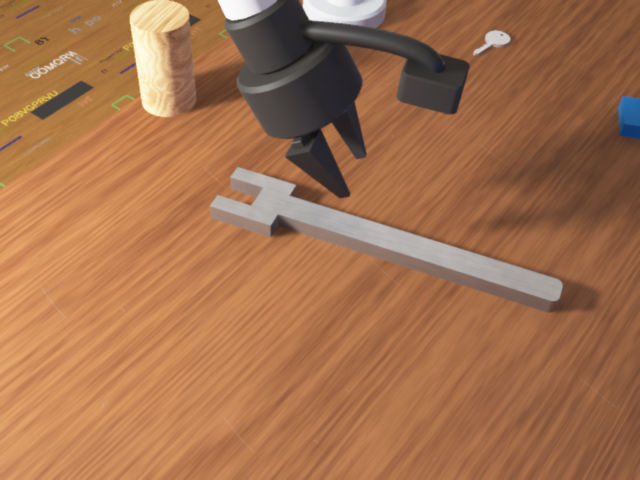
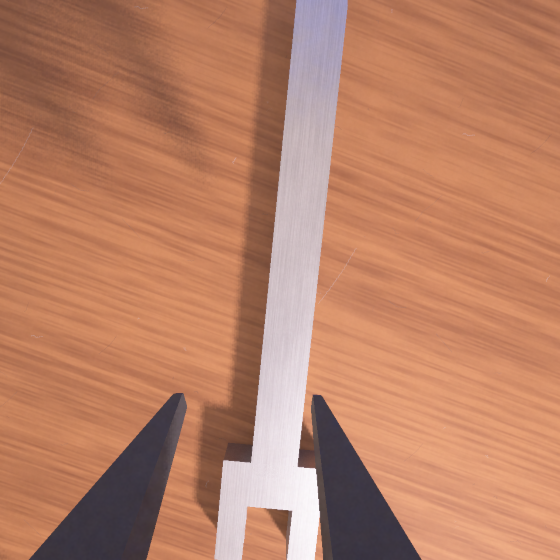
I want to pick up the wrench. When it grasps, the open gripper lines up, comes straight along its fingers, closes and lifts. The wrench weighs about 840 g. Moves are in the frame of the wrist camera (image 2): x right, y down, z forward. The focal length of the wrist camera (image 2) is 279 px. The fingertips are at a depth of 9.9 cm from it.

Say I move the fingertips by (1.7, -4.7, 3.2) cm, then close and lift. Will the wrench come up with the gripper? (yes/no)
no

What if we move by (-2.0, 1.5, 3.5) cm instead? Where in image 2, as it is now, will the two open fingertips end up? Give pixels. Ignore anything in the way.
(168, 399) and (261, 400)

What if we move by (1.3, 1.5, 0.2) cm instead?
(223, 439) and (348, 440)
